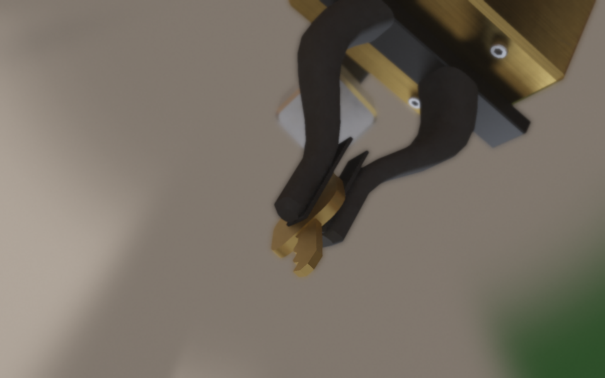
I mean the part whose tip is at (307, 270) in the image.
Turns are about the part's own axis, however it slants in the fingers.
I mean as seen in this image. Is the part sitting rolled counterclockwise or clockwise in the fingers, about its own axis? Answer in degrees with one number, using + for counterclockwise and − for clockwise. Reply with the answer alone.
-6

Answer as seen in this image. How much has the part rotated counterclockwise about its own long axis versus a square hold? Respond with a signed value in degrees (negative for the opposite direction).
-6

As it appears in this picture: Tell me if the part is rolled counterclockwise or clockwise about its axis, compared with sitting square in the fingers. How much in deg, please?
6° clockwise

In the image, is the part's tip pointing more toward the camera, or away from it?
toward

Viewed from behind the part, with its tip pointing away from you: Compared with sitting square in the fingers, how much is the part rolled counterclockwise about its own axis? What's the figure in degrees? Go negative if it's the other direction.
6
